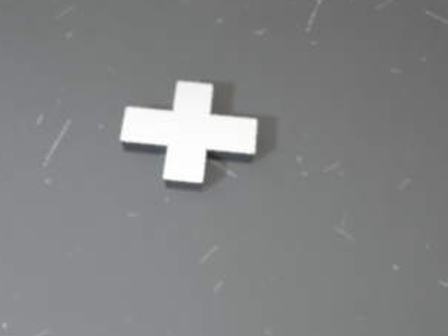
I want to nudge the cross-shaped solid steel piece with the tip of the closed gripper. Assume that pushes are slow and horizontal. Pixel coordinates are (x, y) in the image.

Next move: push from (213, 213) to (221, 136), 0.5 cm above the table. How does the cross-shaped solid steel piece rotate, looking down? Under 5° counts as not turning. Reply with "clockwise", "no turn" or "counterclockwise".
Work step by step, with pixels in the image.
In the image, it goes mostly up.
The center of mass is at (189, 135).
The push's line passes right of the center of mass.
Pushing up, right of the center of mass, turns it counterclockwise.
Answer: counterclockwise
